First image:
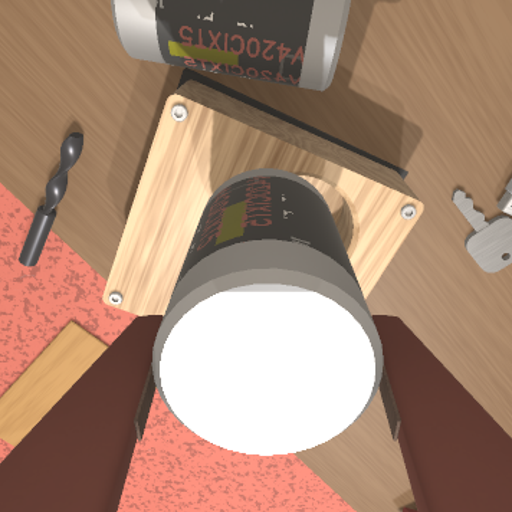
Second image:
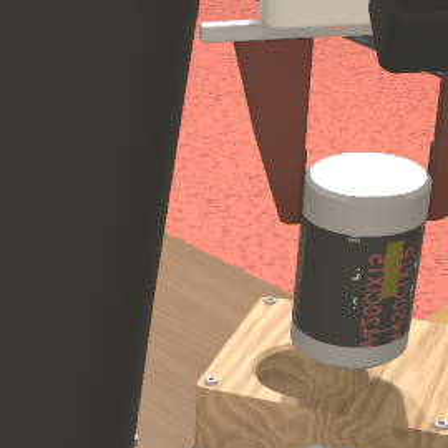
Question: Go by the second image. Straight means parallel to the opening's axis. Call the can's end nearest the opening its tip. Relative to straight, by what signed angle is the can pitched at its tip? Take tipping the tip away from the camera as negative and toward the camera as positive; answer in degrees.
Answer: -4°
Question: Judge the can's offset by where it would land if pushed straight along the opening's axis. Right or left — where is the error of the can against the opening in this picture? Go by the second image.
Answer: Right
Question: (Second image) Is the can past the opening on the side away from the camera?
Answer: No
